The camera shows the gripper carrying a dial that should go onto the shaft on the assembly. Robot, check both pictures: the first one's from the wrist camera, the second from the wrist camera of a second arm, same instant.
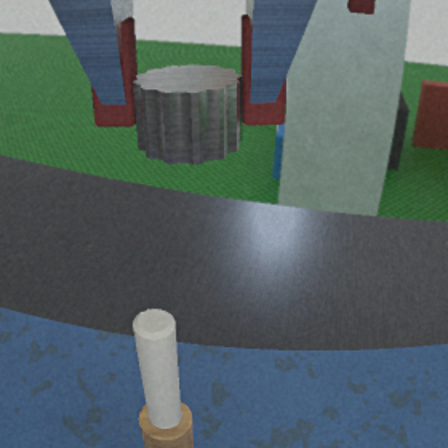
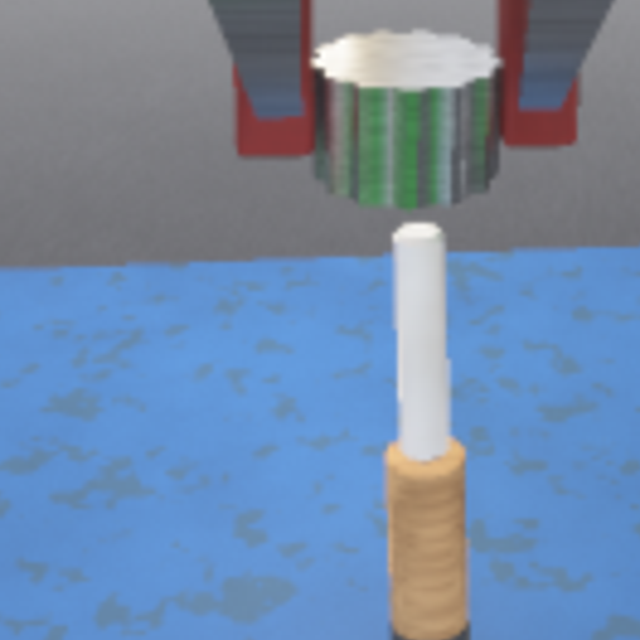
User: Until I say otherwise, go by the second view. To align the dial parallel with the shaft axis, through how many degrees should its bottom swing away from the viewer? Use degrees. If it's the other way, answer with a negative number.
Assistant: -2
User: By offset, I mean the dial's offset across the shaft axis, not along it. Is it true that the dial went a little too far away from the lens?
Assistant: No
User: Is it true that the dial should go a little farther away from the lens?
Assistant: Yes
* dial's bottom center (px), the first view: (189, 142)
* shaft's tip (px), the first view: (153, 320)
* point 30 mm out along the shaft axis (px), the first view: (143, 202)
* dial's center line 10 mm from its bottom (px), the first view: (188, 103)
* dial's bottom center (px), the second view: (405, 172)
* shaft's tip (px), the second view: (418, 230)
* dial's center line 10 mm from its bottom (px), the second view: (406, 104)
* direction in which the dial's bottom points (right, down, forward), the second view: [-0.03, 0.93, 0.36]
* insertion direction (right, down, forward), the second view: [0.01, 0.94, 0.33]
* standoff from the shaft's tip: 24 mm
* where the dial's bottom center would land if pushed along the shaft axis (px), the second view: (410, 328)
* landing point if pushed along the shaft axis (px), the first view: (190, 222)
